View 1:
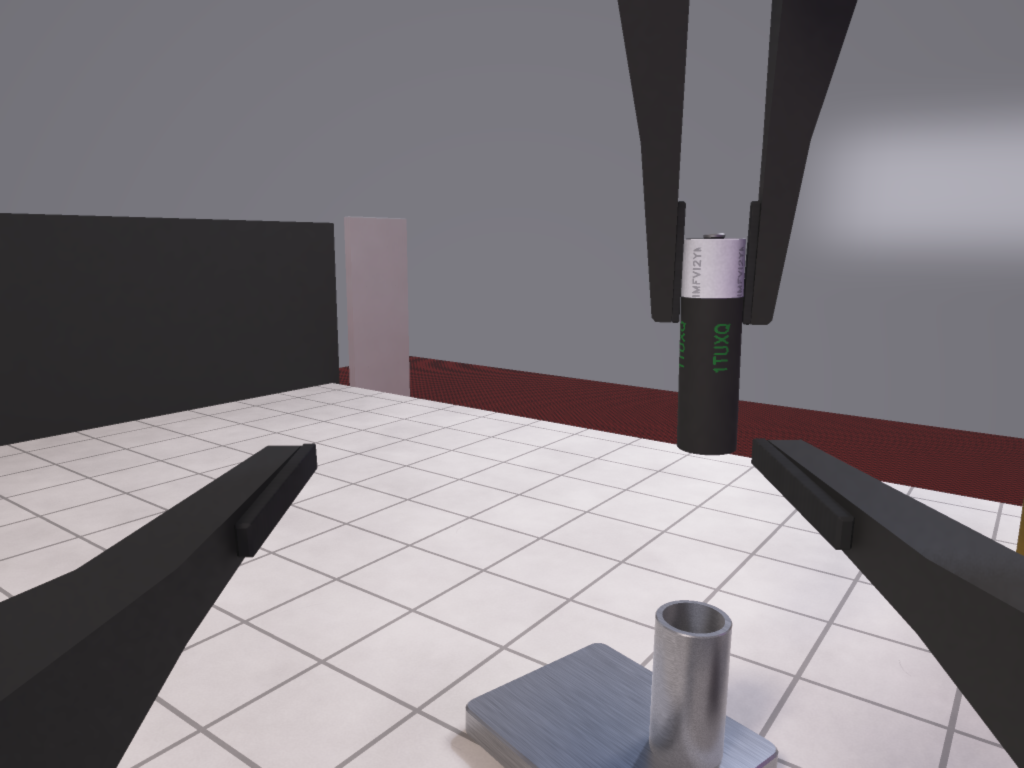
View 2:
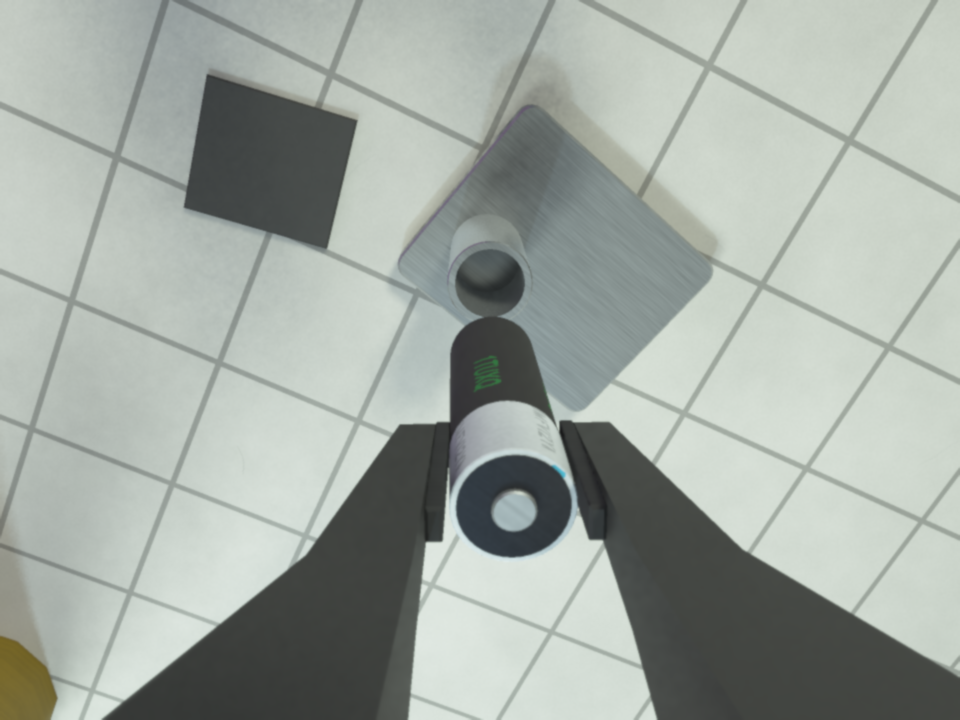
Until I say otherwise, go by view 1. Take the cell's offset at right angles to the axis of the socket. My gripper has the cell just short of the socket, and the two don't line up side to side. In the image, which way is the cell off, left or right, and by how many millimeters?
Right, 0.8 mm
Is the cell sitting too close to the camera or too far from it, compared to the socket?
Too far
